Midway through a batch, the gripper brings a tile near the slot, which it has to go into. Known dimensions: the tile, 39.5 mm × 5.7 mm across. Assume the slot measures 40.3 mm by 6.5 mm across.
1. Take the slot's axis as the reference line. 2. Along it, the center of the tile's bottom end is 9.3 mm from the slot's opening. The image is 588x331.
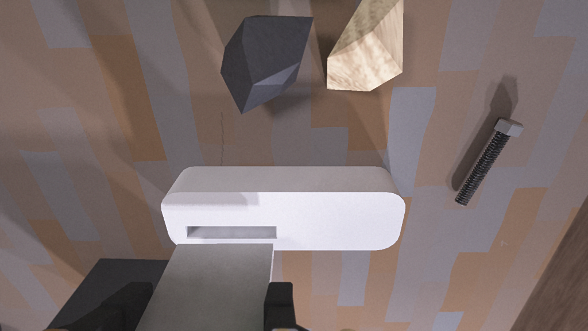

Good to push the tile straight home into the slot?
Yes. It's lined up and straight, so guide it straight in.
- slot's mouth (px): [230, 232]
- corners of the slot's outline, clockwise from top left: [184, 226], [275, 226], [276, 237], [187, 237]
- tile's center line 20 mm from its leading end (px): [214, 289]
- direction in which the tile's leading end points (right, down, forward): [-0.01, -0.49, 0.87]
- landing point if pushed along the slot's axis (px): [231, 232]
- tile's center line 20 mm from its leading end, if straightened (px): [214, 289]
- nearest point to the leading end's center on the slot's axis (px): [226, 248]
